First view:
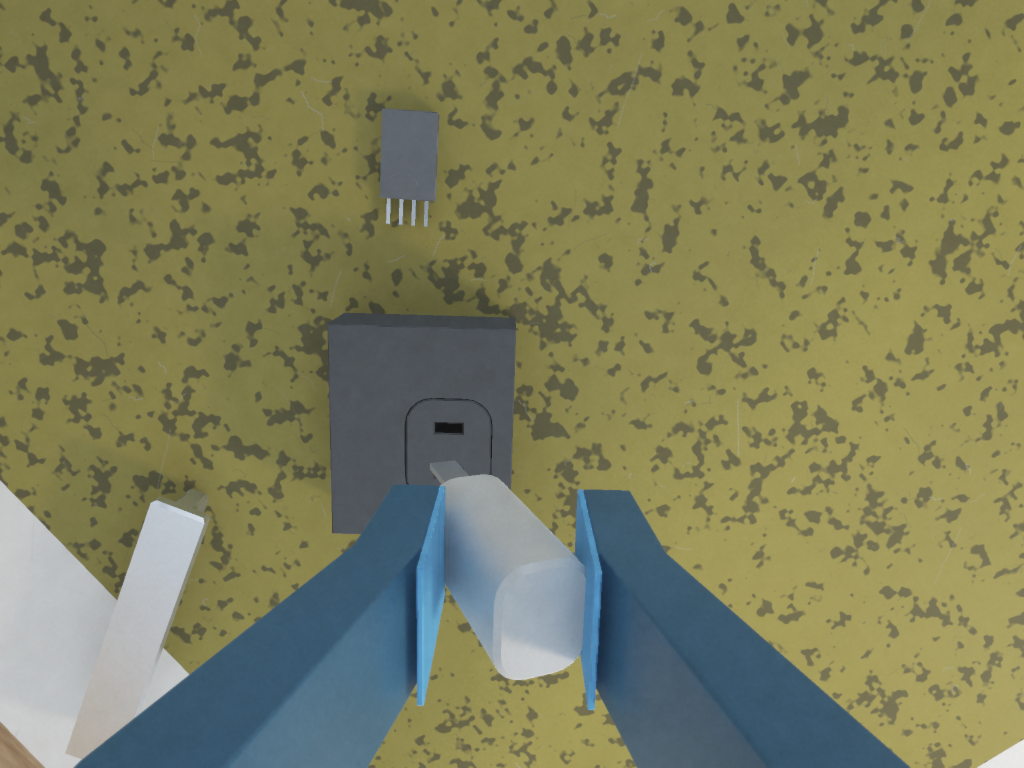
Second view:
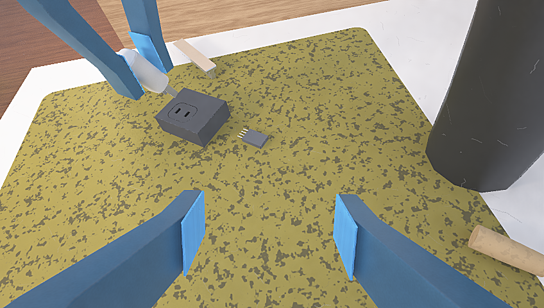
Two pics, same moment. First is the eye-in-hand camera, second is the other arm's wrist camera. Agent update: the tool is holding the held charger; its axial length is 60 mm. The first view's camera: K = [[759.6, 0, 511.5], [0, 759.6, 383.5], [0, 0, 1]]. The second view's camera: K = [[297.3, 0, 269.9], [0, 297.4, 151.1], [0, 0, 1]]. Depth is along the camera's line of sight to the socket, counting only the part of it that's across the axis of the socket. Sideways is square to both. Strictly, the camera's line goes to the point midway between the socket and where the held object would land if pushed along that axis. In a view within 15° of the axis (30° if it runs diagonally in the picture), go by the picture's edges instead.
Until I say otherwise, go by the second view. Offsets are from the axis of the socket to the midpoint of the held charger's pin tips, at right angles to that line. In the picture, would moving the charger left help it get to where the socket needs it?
No
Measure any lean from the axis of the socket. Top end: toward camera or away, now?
toward
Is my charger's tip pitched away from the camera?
Yes.
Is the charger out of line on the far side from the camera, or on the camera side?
On the far side from the camera, 1 mm.
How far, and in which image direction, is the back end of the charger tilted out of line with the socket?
19° to the left
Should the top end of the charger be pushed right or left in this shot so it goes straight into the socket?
Right.
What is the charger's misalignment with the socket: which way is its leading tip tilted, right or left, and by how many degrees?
Right, 19 degrees
